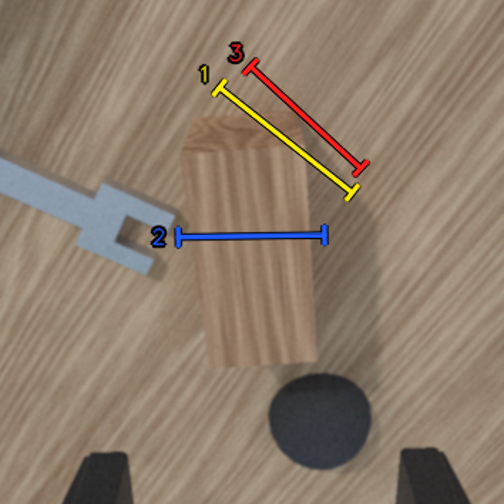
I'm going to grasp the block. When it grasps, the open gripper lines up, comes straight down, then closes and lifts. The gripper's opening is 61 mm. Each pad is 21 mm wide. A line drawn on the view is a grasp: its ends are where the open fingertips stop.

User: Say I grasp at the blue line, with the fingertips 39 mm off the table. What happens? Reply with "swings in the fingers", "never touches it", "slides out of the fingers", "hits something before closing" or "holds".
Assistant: holds
